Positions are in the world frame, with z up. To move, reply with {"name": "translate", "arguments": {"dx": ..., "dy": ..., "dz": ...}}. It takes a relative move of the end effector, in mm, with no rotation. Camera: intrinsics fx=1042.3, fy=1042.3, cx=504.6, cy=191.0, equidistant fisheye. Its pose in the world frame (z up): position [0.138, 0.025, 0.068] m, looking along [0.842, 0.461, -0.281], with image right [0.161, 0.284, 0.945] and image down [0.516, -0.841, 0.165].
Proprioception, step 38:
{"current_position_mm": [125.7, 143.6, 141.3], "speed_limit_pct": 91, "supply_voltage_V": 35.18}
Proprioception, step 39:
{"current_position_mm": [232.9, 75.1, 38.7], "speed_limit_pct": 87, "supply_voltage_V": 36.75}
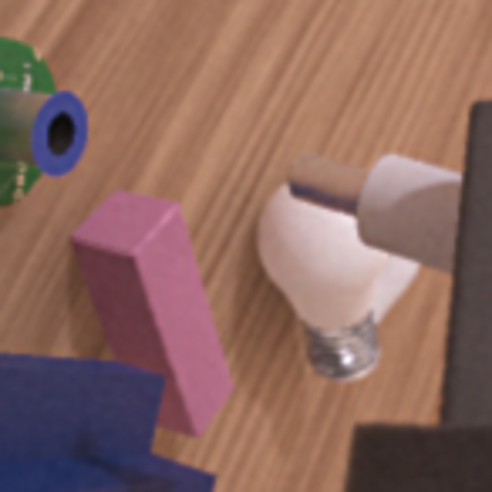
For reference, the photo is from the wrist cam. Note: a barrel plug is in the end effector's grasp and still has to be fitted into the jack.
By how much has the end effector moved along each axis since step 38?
[107.2, -68.5, -102.6]
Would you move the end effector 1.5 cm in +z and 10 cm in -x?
{"name": "translate", "arguments": {"dx": -100.0, "dy": 0.0, "dz": 15.0}}
